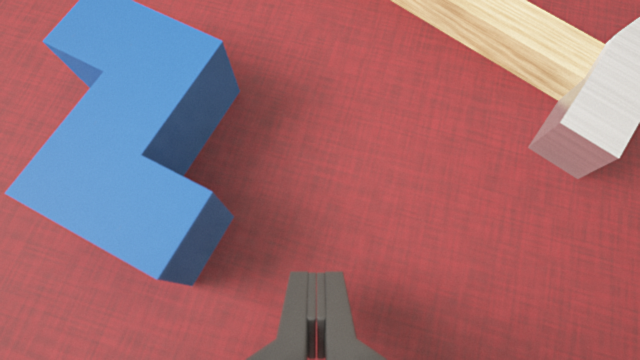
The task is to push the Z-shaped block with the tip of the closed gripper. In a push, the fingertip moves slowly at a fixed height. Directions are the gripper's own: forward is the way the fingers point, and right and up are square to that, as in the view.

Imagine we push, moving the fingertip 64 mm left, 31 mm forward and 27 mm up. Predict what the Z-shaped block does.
It slides, and turns clockwise by about 20° (seen from above).

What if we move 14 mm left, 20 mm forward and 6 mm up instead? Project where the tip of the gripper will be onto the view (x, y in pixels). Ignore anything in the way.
(275, 234)
